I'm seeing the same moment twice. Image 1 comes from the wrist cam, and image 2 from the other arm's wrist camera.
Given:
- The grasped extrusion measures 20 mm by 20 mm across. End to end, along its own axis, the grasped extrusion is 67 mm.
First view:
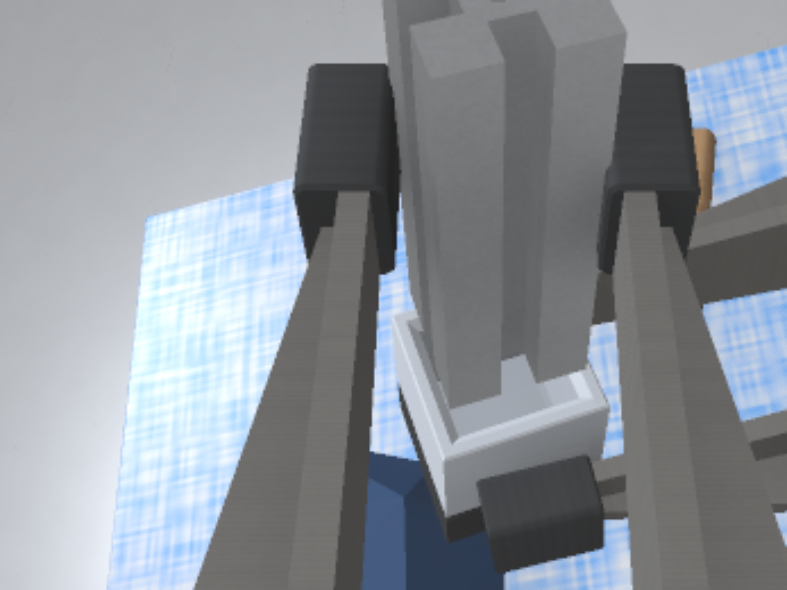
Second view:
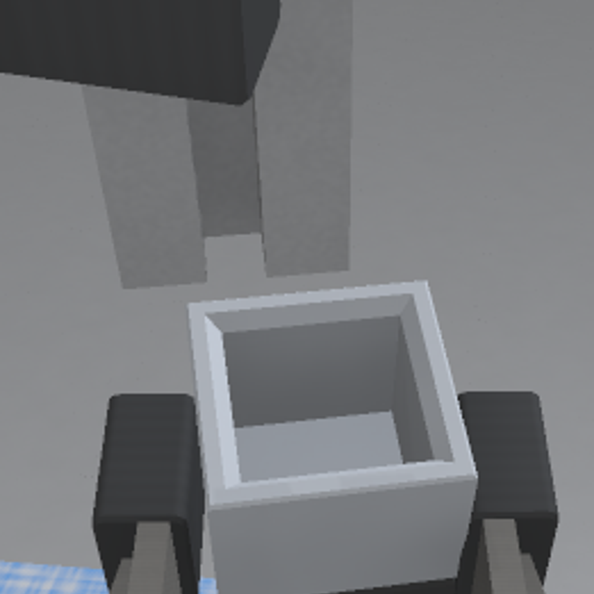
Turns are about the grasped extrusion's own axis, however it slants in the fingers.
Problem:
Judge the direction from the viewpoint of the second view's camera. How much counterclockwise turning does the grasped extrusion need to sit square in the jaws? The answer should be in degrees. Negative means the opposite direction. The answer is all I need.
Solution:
-18.1

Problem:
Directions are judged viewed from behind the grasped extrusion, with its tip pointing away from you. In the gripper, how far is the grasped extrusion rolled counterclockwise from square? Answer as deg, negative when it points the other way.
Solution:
18.1

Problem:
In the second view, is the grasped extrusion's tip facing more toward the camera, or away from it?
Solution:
Away
